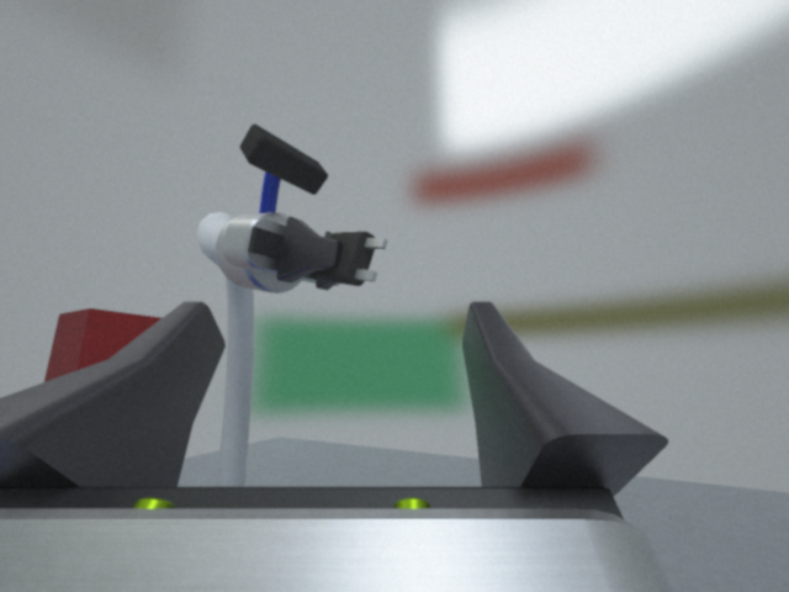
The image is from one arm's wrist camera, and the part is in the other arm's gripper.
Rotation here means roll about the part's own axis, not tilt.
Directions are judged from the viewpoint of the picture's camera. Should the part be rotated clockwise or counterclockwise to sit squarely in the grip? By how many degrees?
Counterclockwise, 7.9°
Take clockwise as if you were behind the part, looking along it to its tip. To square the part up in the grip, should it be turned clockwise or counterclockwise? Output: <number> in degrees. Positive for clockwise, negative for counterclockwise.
7.9
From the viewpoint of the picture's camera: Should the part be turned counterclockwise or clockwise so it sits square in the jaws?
Counterclockwise
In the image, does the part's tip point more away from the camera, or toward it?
Toward
